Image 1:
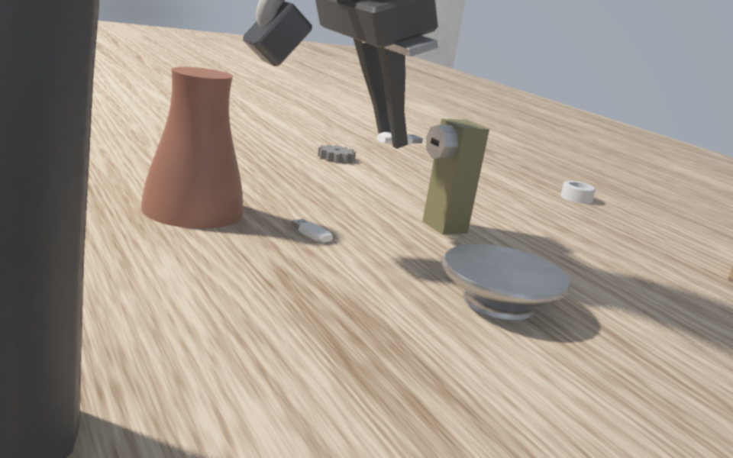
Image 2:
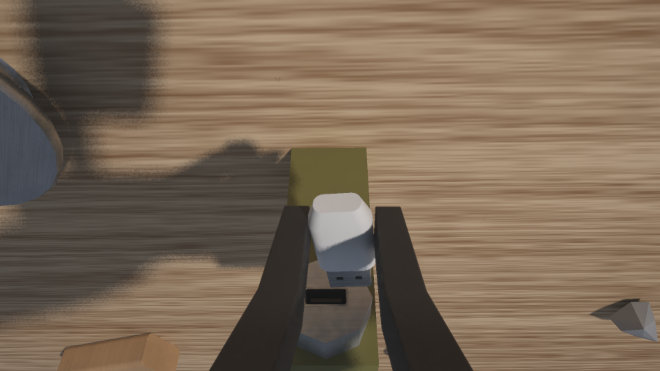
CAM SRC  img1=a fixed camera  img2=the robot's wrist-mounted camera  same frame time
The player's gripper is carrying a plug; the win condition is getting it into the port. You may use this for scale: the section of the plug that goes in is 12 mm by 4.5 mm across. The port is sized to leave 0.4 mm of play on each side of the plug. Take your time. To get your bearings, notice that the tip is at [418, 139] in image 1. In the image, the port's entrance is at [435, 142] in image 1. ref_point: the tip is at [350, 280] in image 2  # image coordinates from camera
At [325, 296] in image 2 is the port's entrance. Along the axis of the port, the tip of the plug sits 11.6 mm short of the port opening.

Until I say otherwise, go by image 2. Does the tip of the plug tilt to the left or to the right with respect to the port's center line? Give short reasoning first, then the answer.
Tip at [350, 280]
30 mm back along its center line: [340, 223]
If it were straight, that would be at [353, 221]
The difference has a component of 12.4 px to the left
At about 4.13 px/mm, that's 12.4 / 4.13 = 3.0 mm
Its rear end leans asin(3.0 / 30) = 6° that way, so its tip points to the right
=> Right

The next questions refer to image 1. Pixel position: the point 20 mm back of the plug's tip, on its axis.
[399, 138]

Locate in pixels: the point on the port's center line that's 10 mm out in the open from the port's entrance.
[425, 141]

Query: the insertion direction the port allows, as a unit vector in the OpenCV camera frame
[0.87, -0.04, 0.49]

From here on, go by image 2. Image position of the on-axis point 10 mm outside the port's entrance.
[325, 281]

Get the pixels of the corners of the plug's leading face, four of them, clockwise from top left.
[330, 273], [371, 272], [371, 286], [330, 287]

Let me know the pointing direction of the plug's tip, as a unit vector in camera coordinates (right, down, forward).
[0.12, 0.61, 0.78]

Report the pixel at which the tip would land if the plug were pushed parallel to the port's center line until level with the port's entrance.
[350, 297]

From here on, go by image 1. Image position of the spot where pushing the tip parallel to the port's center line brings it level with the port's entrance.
[430, 139]

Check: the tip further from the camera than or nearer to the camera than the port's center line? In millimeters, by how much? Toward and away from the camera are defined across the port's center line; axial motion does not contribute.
7.3 mm further

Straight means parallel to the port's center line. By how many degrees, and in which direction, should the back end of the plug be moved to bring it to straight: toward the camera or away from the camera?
6°, away from the camera

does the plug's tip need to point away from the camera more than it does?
no

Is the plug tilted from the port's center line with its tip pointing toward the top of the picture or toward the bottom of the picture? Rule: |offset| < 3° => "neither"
neither
